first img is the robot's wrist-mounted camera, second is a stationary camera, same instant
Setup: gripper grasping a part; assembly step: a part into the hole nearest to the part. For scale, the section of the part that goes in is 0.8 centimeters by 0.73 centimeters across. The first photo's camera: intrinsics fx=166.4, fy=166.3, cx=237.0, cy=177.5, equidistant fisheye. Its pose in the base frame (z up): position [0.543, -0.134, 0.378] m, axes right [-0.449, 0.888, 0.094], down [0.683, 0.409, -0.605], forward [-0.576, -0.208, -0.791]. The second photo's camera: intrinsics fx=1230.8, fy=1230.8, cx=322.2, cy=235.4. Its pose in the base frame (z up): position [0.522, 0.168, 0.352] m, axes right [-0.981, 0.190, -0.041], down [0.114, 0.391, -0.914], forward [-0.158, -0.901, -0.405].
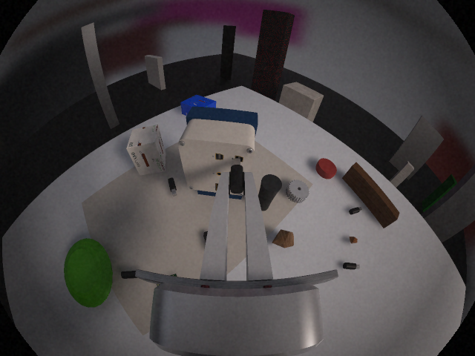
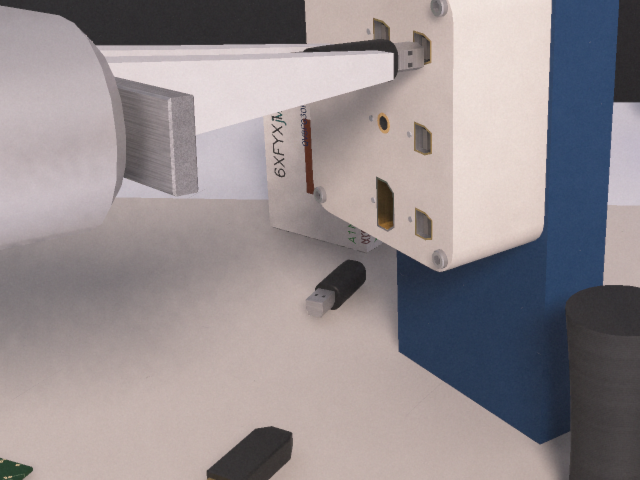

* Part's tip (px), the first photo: (236, 160)
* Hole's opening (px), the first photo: (238, 159)
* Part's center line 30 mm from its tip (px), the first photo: (236, 182)
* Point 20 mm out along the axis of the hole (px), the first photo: (237, 173)
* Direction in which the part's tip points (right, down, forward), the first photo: [0.00, -0.73, 0.68]
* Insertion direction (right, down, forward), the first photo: [0.08, -0.79, 0.61]
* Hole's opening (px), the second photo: (422, 48)
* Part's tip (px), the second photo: (416, 55)
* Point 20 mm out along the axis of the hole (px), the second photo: (366, 61)
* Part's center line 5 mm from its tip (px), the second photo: (403, 57)
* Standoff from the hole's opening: 0.7 mm
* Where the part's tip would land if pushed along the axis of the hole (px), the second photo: (418, 55)
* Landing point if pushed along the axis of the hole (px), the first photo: (236, 160)
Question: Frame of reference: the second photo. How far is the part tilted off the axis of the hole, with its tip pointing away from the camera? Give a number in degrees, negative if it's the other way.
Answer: 6
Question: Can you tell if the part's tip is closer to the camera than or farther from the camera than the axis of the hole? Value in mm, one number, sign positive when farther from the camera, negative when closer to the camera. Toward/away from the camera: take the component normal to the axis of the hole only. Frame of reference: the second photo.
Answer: 2.6
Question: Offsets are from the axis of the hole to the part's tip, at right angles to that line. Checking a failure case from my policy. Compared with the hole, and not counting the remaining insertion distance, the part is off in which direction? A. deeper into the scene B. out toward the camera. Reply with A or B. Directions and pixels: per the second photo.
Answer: A
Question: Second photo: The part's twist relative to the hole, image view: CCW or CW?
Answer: CCW
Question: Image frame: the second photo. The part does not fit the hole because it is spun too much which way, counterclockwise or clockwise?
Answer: counterclockwise
